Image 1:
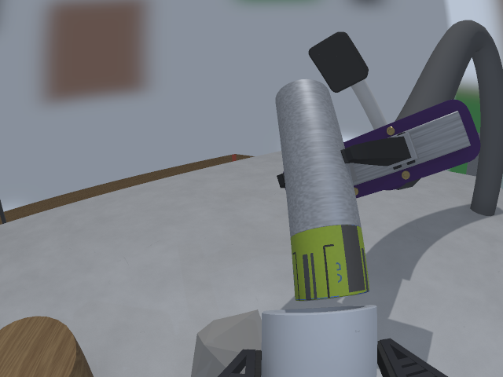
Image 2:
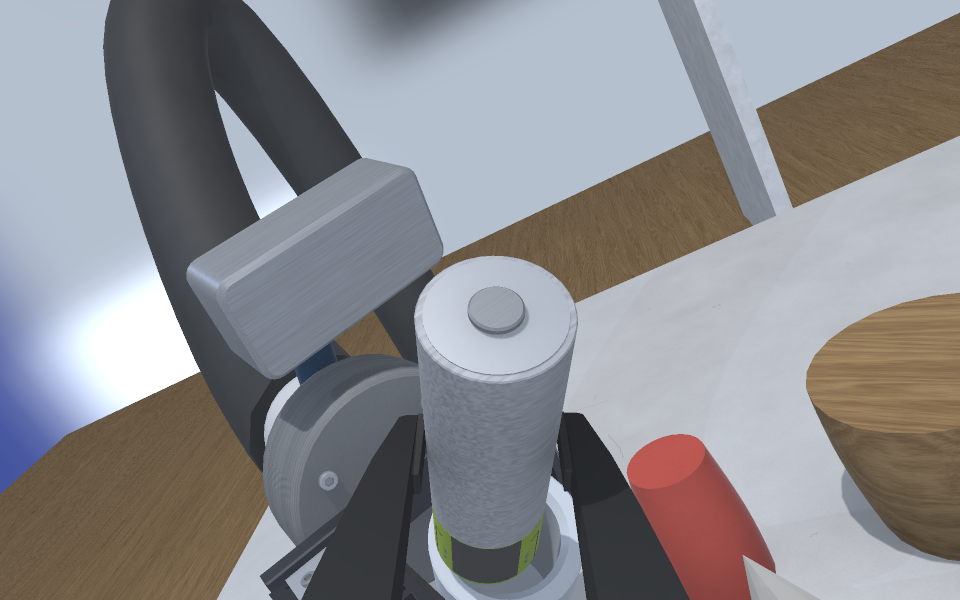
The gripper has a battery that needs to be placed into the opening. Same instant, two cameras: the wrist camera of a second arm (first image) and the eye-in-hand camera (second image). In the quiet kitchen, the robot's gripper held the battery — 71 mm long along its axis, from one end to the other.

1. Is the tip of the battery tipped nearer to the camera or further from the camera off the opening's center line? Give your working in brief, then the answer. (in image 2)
Tip at (487, 532)
50 mm back along its center line: (492, 397)
If it were straight, that would be at (483, 413)
The difference has a component of 16.3 px further from the camera
At about 6.0 px/mm, that's 16.3 / 6.0 = 2.7 mm
Its tail end leans asin(2.7 / 50) = 3° that way, so its tip points nearer to the camera
So: nearer
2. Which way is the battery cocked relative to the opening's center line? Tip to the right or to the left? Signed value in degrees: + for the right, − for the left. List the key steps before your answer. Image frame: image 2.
Tip at (487, 532)
50 mm back along its center line: (492, 397)
If it were straight, that would be at (483, 413)
The difference has a component of 9.6 px to the right
At about 6.78 px/mm, that's 9.6 / 6.78 = 1.4 mm
Its tail end leans asin(1.4 / 50) = 2° that way, so its tip points to the left
So: -2
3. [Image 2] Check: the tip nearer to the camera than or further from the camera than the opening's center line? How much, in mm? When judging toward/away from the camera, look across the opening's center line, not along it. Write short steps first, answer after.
Image 2: tip at (487, 532), opening at (506, 534)
Image 1: tip at (332, 297), opening at (319, 309)
Let g be the gap along the axis, d the offset away from image 2's camera, and s the offset to the right in image 2
s ≈ -3.9 mm
In image 2 it looks 0.3 mm out along the axis: 0.33 g + 0.94 d + 0.04 s = 0.3
In image 1 it looks 3.3 mm out along the axis: 1.0 g - 0.04 d + 0.02 s = 3.3
Solving: g = 3.4 mm, d = -0.7 mm
So: nearer, 0.7 mm
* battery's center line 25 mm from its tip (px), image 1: (323, 212)
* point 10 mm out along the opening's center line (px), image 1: (318, 275)
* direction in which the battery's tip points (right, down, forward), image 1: [0.04, 0.92, -0.40]
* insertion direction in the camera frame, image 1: [-0.01, 0.91, -0.41]
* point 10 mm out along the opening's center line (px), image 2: (507, 516)
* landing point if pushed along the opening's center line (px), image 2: (487, 538)
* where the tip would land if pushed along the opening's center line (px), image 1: (332, 309)
